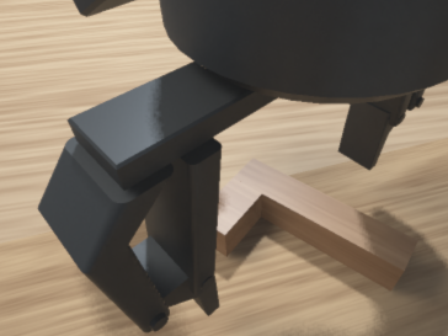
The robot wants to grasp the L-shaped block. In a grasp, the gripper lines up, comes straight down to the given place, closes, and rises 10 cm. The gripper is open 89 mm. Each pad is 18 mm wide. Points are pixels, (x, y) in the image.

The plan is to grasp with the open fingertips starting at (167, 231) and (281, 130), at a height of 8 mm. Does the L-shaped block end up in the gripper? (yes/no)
no
